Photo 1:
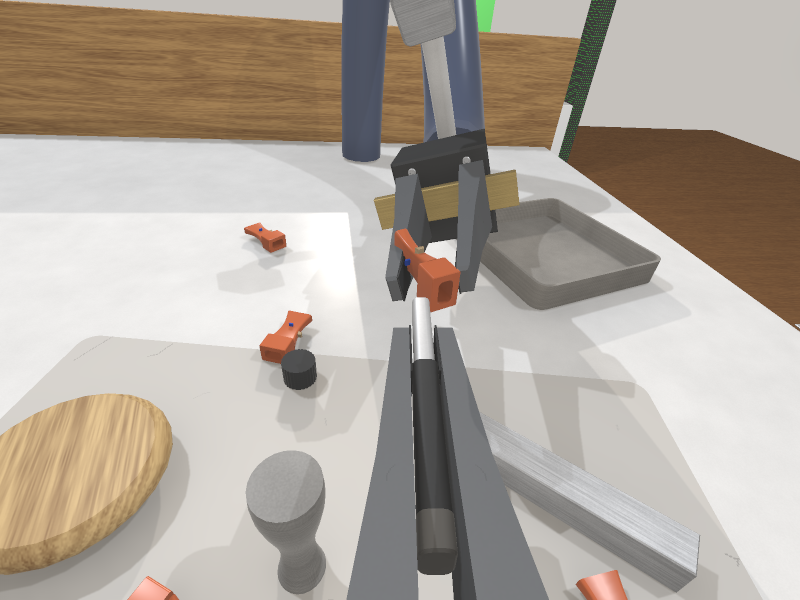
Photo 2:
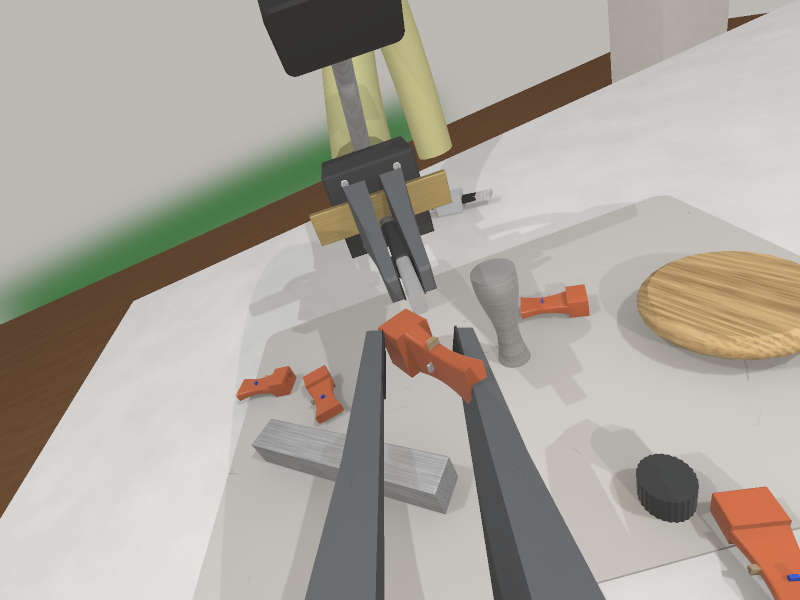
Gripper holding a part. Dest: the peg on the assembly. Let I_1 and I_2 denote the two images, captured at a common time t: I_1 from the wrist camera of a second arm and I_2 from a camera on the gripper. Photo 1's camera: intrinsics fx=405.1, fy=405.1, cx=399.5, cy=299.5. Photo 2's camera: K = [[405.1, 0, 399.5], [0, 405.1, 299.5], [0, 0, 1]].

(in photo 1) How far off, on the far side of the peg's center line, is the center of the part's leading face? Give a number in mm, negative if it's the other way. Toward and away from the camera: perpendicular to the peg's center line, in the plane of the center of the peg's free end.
3.7
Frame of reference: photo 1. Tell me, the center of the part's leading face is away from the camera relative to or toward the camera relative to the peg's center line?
Away
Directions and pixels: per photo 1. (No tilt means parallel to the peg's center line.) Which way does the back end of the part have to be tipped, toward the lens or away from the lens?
Away from the lens
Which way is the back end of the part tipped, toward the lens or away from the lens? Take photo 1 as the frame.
Toward the lens
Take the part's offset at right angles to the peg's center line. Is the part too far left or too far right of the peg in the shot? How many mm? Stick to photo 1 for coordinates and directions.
Right, 10.3 mm
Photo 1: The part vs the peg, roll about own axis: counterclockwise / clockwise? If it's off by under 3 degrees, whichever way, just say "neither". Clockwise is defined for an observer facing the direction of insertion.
neither
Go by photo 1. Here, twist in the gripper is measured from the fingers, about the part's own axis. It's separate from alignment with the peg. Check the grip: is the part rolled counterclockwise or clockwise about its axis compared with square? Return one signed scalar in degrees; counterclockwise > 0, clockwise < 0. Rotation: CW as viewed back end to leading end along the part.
20
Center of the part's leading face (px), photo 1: (445, 292)
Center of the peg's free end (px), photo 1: (420, 308)
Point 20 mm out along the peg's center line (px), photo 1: (418, 278)
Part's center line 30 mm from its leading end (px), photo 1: (411, 256)
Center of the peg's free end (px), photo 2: (418, 302)
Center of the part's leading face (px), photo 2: (399, 336)
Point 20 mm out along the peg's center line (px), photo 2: (430, 332)
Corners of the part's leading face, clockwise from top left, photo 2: (376, 327), (406, 307), (419, 344), (392, 364)
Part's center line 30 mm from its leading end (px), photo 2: (454, 371)
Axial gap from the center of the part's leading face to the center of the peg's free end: 13.6 mm
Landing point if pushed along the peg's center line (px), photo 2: (393, 316)
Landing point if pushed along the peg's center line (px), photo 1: (448, 313)
